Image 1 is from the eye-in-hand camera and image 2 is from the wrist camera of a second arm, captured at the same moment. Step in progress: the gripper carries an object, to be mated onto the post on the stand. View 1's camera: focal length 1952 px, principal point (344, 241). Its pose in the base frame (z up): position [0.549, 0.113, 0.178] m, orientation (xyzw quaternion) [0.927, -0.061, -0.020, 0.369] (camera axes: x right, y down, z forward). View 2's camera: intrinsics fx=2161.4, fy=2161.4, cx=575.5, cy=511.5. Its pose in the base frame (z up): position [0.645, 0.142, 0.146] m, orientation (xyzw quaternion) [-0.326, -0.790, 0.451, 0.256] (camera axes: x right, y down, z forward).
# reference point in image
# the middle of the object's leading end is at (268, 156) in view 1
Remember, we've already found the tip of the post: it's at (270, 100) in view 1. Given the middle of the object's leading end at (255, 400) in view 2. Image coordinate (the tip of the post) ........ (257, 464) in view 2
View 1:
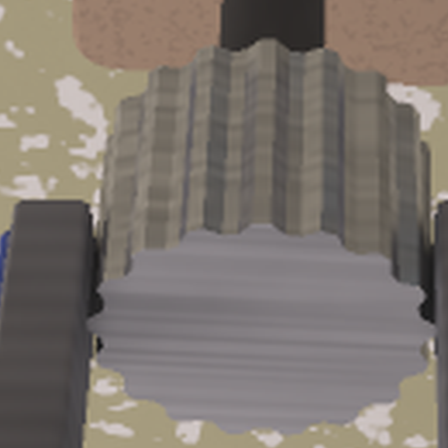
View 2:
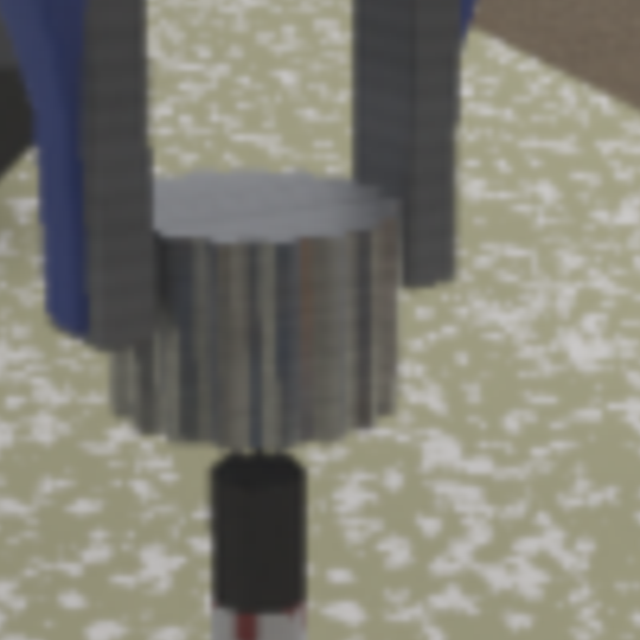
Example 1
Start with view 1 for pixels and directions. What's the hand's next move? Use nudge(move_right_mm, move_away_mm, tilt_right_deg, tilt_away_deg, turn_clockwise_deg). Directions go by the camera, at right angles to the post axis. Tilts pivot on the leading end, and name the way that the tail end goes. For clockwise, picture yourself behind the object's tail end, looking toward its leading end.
nudge(0.0, -0.1, 0, 0, 0)
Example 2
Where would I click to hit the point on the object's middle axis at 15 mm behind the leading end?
(262, 313)
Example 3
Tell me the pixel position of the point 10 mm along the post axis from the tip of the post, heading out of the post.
(266, 197)
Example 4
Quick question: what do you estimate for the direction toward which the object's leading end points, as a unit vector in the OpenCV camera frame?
[0.00, -0.77, 0.64]
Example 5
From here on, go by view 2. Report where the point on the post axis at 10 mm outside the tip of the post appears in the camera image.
(255, 353)
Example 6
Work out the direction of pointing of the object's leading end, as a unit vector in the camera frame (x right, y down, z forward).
[-0.04, 0.92, 0.38]
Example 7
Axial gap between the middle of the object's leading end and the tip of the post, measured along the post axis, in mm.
5.8 mm
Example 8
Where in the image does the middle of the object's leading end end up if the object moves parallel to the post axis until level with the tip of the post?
(256, 463)
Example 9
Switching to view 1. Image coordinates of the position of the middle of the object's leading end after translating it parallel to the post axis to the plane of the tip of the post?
(270, 101)
